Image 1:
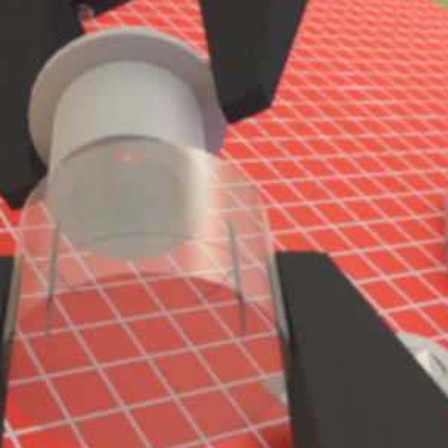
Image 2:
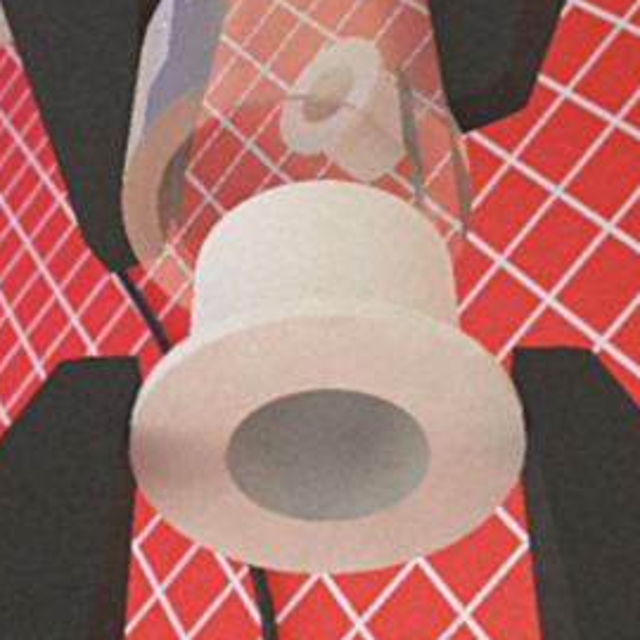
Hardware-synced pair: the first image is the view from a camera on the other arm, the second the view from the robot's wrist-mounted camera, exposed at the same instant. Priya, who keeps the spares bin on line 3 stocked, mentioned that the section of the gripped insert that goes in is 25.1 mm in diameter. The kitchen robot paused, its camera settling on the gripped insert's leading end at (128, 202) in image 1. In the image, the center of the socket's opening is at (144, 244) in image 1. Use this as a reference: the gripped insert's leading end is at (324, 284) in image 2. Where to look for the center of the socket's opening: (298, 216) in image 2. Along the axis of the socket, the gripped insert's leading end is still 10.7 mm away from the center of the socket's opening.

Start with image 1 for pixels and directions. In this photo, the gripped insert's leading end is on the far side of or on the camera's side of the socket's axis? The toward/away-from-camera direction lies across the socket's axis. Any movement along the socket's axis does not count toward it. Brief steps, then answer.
Image 1: leading end at (128, 202), socket at (144, 244)
Image 2: leading end at (324, 284), socket at (298, 216)
Let g be the gap along the axis, d the offset away from image 1's camera, and s the offset to the right in image 1
s ≈ -2.3 mm
In image 1 it looks 6.5 mm out along the axis: 0.67 g - 0.74 d - 0.01 s = 6.5
In image 2 it looks 6.6 mm out along the axis: 0.63 g + 0.69 d + 0.36 s = 6.6
Solving: g = 10.7 mm, d = 1.0 mm
So: far side
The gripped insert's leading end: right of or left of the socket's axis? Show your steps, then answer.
Leading end at (128, 202), socket at (144, 244)
Gap along the axis ≈ 10.7 mm
Pushed straight in, it lands at (128, 249)
Its miss has a component of 16.0 px left
Scale that way ≈ 6.91 px/mm
Offset = 16.0 / 6.91 = 2.3 mm
So: left
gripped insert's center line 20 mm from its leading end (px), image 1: (128, 126)
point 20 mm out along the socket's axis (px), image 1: (142, 159)
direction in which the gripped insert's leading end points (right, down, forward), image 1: [0.01, 0.73, -0.68]
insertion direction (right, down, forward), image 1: [0.01, 0.73, -0.68]
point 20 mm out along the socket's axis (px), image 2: (298, 353)
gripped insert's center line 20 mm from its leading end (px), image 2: (327, 438)
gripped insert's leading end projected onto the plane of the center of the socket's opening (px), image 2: (322, 215)
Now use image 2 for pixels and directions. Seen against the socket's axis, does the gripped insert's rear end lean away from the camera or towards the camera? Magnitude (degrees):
0°
